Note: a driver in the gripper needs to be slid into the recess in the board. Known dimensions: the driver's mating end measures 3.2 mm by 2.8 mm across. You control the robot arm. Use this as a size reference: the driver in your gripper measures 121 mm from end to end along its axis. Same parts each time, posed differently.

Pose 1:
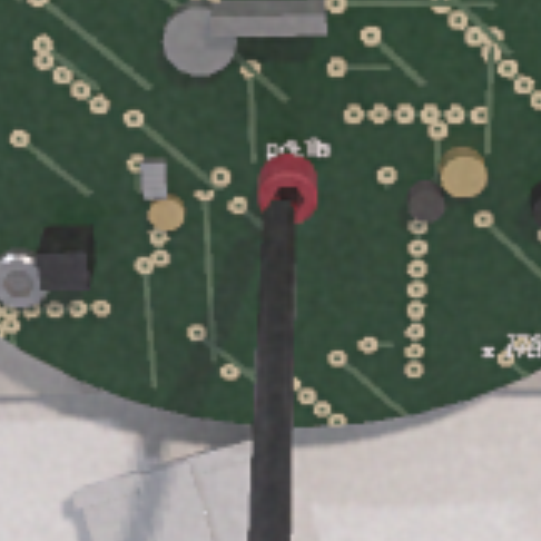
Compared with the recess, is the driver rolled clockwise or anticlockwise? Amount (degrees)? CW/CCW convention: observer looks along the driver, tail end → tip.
clockwise, 3°

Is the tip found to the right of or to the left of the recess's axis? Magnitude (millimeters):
left, 1 mm

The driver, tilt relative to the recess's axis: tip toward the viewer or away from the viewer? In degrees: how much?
toward, 5°

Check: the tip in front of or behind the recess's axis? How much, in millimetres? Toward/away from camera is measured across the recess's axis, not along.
in front, 1 mm

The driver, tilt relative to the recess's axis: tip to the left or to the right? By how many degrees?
0°

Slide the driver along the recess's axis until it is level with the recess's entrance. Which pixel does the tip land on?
(279, 192)

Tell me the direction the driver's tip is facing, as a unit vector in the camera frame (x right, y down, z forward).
[0.03, -0.73, 0.68]

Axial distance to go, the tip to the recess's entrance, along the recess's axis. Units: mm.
4 mm

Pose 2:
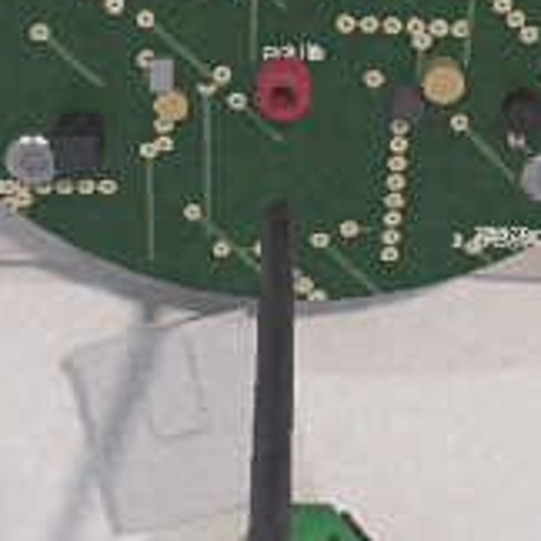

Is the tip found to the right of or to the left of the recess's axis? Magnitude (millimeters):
0 mm

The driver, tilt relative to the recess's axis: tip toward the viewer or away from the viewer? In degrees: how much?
0°

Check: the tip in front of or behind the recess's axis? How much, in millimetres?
0 mm

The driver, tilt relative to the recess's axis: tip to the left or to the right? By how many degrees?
0°

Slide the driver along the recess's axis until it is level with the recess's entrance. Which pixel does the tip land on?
(283, 98)

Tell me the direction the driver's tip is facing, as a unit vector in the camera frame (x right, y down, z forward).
[0.03, -0.73, 0.68]

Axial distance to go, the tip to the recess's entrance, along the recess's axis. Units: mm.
24 mm

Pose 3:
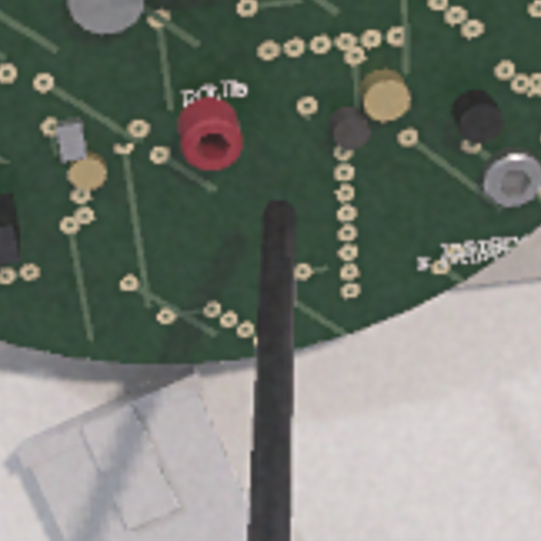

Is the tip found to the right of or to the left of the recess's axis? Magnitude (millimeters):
right, 5 mm

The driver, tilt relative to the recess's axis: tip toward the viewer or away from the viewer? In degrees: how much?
away, 3°

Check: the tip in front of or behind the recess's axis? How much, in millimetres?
behind, 6 mm

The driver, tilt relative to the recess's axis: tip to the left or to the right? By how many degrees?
right, 9°

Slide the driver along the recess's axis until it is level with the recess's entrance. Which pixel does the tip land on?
(272, 185)

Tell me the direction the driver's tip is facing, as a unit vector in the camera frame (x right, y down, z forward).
[0.03, -0.73, 0.68]

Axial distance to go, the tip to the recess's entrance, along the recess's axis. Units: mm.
5 mm
